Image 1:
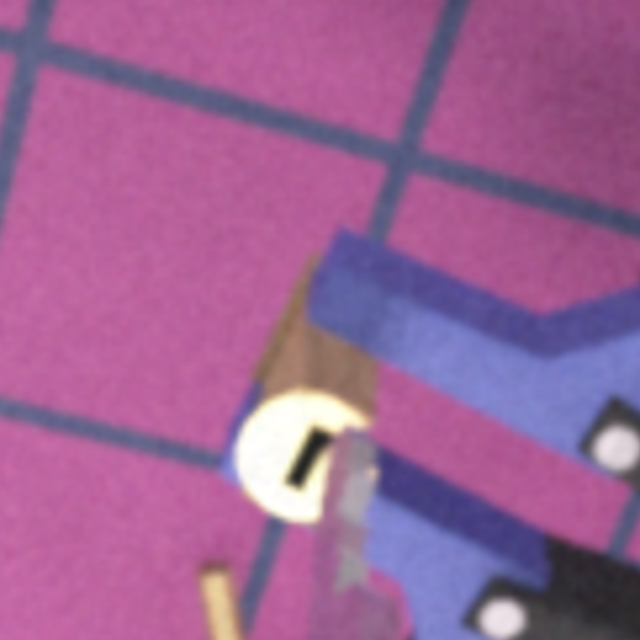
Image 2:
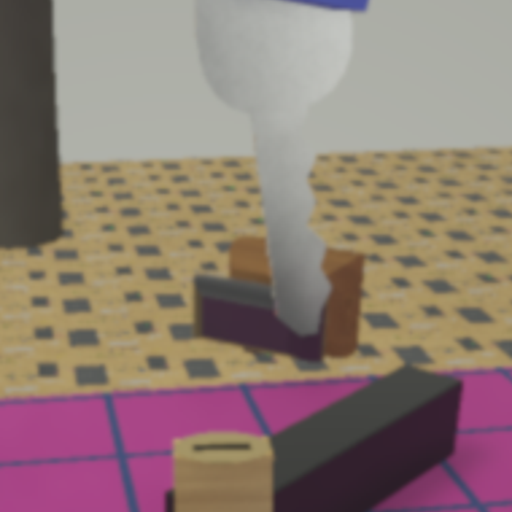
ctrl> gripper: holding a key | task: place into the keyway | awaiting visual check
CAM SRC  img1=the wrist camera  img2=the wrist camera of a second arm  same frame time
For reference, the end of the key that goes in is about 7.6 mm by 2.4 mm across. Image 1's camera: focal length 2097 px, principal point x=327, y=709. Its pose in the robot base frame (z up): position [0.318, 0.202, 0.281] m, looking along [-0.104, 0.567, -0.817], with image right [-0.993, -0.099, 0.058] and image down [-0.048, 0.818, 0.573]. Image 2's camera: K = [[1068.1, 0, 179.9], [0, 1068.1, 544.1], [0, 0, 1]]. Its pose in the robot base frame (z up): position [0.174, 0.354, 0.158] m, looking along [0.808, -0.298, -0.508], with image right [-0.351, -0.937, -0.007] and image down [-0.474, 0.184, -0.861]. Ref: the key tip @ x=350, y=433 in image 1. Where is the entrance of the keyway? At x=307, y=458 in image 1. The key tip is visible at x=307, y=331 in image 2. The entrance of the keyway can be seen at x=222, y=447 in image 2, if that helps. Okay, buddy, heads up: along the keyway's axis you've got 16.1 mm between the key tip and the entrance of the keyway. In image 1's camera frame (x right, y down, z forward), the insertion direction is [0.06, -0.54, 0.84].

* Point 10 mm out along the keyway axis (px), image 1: x=300, y=503
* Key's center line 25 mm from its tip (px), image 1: x=337, y=607
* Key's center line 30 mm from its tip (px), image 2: x=279, y=93
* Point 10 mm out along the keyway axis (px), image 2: x=221, y=377
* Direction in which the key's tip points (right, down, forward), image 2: [0.17, 0.87, 0.46]
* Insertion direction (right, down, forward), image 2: [0.02, 0.92, 0.40]
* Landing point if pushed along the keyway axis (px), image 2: x=304, y=445
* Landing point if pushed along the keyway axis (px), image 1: x=358, y=363

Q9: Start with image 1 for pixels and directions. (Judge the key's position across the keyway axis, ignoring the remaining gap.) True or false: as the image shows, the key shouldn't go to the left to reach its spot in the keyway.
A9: False

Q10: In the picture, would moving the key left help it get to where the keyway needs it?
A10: Yes

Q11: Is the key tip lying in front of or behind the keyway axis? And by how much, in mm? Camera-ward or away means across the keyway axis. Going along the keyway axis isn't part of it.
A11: In front, 10.9 mm

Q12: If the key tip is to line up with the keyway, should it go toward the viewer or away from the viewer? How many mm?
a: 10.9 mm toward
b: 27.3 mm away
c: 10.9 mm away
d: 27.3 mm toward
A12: c

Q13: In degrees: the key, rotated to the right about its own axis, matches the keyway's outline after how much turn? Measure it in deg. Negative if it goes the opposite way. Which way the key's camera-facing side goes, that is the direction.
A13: 0

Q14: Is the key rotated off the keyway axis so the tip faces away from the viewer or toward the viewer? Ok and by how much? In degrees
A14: Toward, 9°

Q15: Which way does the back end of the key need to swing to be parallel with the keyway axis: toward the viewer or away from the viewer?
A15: Toward

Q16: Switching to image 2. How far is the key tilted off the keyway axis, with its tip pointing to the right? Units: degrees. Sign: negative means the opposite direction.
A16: 8

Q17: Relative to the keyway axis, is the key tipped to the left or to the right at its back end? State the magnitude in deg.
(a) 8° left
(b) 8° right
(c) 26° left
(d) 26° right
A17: a
